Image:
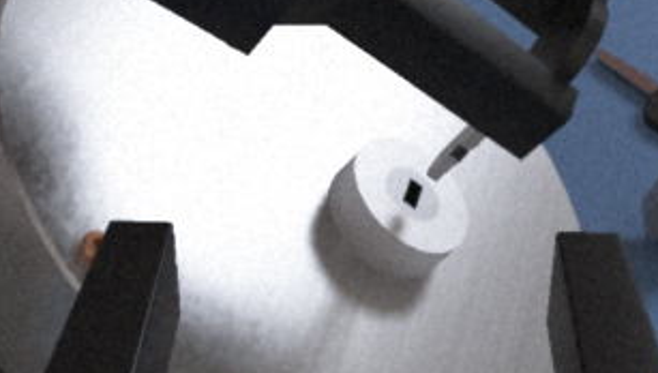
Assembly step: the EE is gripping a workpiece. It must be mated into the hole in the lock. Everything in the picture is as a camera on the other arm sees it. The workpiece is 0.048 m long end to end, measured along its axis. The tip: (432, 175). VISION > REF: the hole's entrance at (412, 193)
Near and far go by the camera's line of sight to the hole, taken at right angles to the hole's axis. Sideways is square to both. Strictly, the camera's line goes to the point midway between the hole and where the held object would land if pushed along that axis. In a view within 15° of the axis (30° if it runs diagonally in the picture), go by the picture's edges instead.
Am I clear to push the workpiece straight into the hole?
Yes. It's lined up and straight, so push it straight in.
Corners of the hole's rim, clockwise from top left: (410, 177), (423, 187), (415, 210), (402, 200)
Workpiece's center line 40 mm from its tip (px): (568, 43)
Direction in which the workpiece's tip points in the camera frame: [-0.58, 0.49, 0.65]
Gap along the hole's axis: 6.3 mm
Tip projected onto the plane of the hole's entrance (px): (412, 194)
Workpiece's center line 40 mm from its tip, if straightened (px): (569, 43)
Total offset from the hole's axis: 0.1 mm
